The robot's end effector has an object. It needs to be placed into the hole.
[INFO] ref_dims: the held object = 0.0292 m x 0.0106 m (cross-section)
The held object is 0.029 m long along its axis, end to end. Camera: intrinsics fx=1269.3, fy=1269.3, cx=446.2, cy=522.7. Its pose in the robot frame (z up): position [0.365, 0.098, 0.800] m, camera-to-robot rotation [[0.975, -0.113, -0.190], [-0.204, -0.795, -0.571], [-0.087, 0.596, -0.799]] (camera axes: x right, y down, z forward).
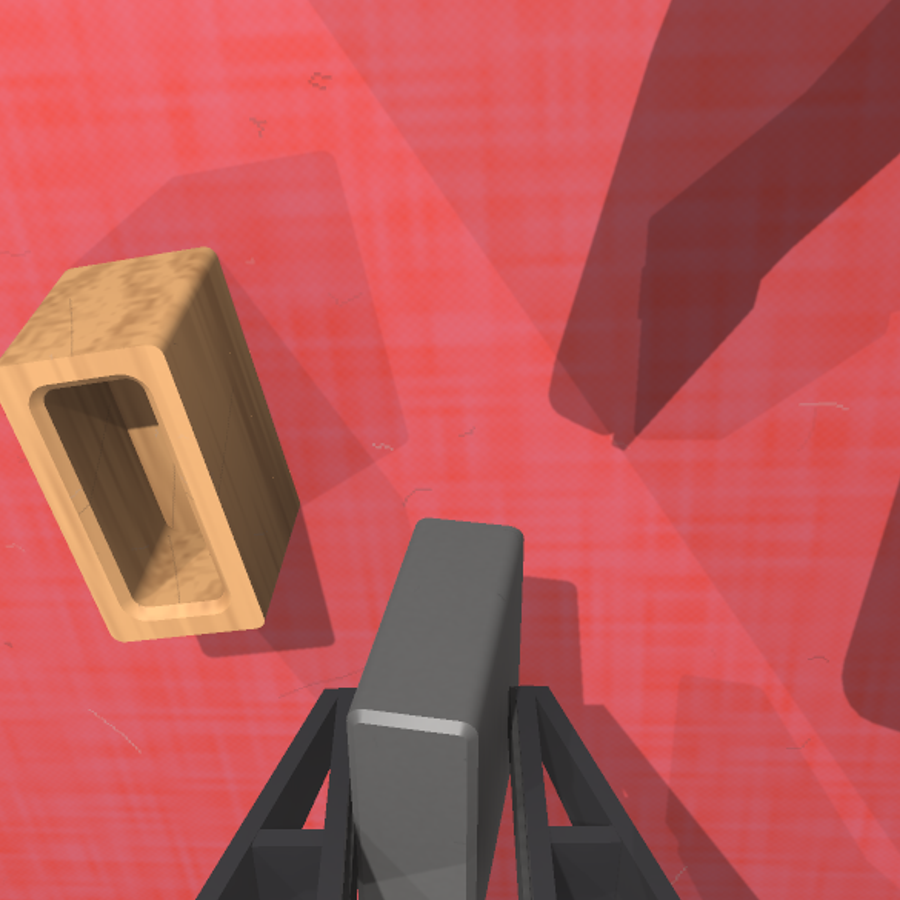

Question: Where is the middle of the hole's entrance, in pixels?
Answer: (135, 506)

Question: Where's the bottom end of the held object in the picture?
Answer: (469, 634)

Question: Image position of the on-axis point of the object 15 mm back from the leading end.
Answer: (442, 736)

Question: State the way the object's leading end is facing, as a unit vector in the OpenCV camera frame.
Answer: [0.18, -0.56, 0.81]

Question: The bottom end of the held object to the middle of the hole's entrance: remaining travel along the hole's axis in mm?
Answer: 12 mm

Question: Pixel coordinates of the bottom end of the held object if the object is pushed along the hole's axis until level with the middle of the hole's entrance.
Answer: (477, 564)

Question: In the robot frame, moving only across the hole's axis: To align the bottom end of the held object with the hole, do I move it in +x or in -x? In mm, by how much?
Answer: 36 mm -x

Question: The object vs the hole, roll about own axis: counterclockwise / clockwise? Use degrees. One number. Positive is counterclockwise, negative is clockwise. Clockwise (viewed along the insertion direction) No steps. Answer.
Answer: -11

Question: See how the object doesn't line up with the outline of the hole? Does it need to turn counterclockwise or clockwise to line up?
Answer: counterclockwise

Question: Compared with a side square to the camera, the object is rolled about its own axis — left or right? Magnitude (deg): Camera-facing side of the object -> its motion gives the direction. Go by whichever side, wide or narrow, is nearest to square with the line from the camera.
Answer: 11° left

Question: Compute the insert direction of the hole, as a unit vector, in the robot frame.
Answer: [0.00, 0.00, -1.00]

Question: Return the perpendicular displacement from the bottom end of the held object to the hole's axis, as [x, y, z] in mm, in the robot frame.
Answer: [-35.6, 13.1, 0.0]
